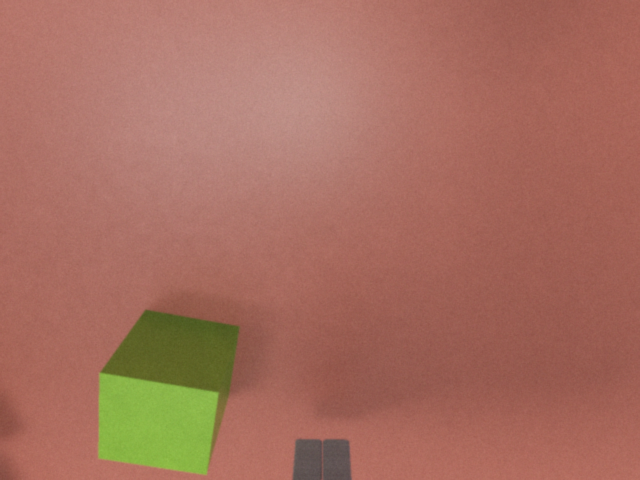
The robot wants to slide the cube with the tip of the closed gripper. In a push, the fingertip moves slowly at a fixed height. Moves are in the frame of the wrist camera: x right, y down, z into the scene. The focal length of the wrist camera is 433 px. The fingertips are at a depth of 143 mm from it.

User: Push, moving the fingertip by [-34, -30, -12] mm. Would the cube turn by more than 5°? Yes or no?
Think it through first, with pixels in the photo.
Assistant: The push goes from [322, 447] to [209, 367].
In the photo, it goes mostly left.
The center of mass is at [174, 387].
The push's line passes above the center of mass.
Pushing left, above the center of mass, turns it counterclockwise.
Answer: Yes

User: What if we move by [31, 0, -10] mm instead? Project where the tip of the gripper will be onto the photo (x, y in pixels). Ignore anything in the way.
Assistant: [424, 463]
